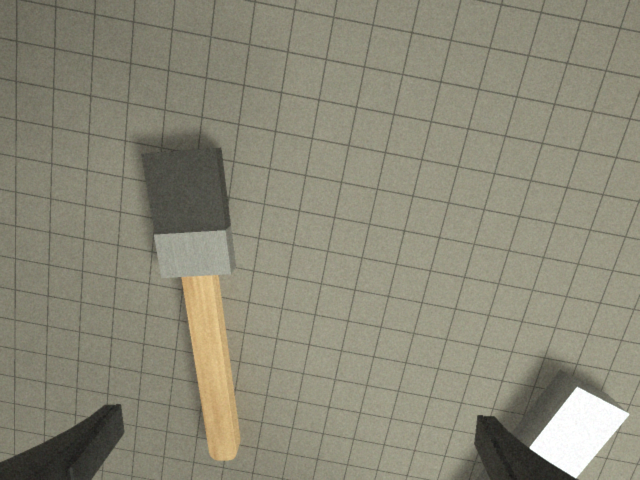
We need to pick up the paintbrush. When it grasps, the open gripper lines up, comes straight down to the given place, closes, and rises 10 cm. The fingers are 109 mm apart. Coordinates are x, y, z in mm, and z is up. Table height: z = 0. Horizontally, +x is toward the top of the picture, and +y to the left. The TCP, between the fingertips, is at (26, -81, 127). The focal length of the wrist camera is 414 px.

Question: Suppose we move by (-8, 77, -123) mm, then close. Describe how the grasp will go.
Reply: It's held firmly, and lifts cleanly.
